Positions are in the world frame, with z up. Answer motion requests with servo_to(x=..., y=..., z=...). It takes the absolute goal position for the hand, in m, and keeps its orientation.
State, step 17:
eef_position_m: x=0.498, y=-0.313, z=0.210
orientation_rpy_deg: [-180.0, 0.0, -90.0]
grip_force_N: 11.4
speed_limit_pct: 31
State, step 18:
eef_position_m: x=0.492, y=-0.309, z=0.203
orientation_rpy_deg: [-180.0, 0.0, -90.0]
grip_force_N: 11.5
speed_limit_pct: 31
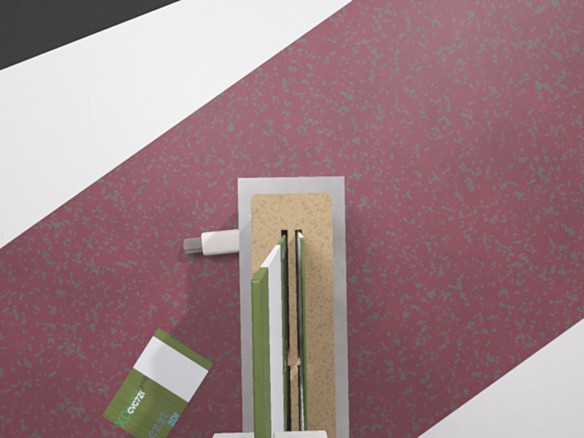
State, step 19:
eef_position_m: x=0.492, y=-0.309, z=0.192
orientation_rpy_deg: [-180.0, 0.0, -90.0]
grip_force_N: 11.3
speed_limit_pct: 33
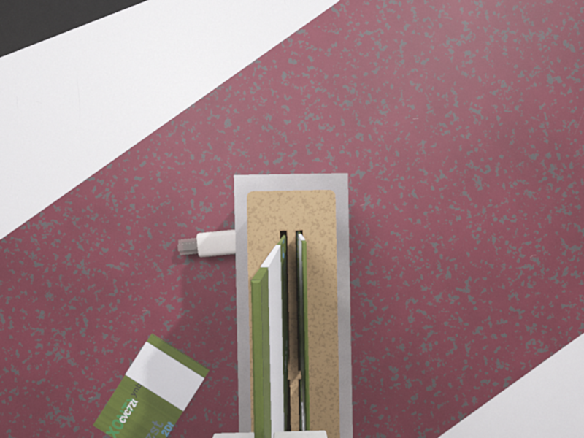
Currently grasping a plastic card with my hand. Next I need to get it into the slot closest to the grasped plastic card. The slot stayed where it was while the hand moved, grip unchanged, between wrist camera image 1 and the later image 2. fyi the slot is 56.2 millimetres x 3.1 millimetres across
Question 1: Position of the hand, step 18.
x=0.492, y=-0.309, z=0.203
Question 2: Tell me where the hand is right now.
x=0.492, y=-0.309, z=0.192
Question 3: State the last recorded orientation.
[-180.0, 0.0, -90.0]
